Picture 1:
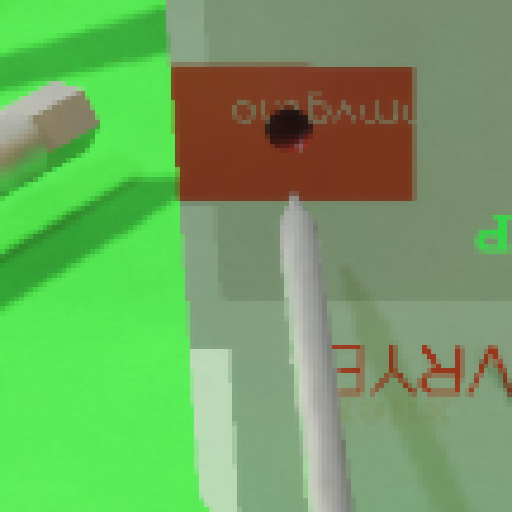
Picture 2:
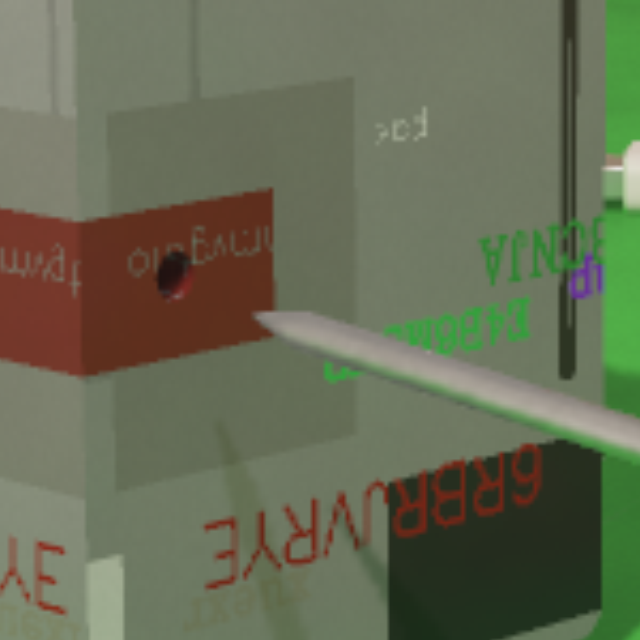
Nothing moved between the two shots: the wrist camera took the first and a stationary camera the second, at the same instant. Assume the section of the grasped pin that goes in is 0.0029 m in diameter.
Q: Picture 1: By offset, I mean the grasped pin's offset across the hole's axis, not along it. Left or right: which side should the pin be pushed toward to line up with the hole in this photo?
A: left
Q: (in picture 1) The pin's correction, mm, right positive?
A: -0.9 mm
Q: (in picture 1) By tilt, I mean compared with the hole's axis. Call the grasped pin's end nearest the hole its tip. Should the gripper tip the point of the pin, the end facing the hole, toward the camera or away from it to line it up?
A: Away from it
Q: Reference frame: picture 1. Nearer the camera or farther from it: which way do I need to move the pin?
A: Nearer the camera.
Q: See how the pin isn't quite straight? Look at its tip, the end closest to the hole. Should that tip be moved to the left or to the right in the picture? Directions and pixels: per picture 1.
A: Right
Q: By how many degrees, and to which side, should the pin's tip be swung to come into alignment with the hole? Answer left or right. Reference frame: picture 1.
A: 7 degrees, right
